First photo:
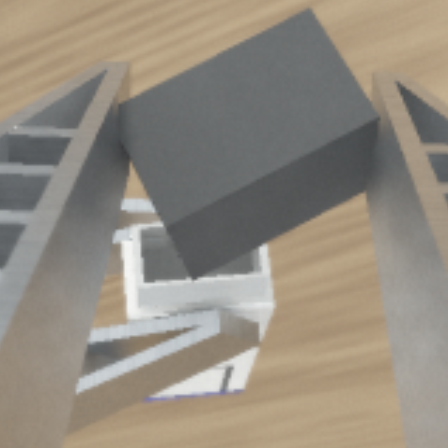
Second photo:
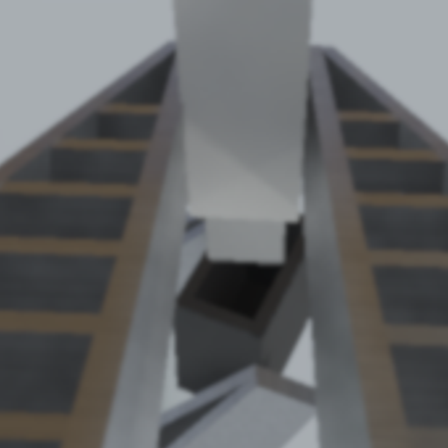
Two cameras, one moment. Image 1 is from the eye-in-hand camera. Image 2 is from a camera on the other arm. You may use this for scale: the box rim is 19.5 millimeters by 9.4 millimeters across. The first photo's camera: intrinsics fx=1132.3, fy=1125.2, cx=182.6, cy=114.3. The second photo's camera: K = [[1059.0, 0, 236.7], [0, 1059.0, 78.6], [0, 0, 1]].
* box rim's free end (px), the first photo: (200, 250)
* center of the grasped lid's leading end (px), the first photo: (255, 184)
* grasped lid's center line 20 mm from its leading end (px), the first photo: (242, 124)
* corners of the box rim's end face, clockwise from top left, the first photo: (130, 225), (262, 213), (270, 275), (135, 287)
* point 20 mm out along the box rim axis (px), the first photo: (205, 205)
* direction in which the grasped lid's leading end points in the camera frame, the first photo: [0.13, 0.38, 0.92]
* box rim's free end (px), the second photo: (249, 195)
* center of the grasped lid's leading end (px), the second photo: (250, 260)
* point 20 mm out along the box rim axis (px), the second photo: (249, 271)
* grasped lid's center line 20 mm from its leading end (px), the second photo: (249, 334)
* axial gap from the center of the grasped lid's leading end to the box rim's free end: 27 mm
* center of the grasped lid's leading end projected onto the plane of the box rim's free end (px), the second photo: (250, 159)
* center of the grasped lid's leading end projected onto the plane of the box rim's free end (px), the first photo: (240, 248)
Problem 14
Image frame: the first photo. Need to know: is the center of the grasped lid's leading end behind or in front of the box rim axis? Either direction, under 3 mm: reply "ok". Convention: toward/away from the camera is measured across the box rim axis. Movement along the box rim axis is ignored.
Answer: ok
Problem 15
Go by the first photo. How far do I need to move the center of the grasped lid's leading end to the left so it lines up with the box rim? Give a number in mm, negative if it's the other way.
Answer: 6
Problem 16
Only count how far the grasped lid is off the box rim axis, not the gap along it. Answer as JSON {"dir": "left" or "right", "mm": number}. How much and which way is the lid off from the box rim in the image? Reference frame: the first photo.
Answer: {"dir": "right", "mm": 6}
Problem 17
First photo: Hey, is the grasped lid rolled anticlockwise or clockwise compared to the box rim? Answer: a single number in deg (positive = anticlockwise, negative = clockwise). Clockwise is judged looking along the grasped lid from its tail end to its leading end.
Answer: 21
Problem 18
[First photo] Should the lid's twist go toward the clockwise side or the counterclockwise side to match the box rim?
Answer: clockwise
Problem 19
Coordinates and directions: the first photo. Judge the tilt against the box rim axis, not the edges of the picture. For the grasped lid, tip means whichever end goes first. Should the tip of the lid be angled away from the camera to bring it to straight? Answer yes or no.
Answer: no
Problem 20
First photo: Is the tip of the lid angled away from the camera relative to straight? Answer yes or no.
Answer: yes
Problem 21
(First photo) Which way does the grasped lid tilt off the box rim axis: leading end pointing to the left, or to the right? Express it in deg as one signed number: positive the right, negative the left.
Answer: 8
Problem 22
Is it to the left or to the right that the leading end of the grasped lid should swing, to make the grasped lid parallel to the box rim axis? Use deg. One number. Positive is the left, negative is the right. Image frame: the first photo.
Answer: 8
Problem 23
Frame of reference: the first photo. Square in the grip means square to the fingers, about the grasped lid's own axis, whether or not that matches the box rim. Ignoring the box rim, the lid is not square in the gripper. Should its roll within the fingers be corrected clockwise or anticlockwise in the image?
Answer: Clockwise
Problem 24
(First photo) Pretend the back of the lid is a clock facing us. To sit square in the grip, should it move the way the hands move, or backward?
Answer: It should move the way the hands move, 30°.
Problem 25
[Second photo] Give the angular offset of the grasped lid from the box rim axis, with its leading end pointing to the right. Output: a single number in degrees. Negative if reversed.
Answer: 1
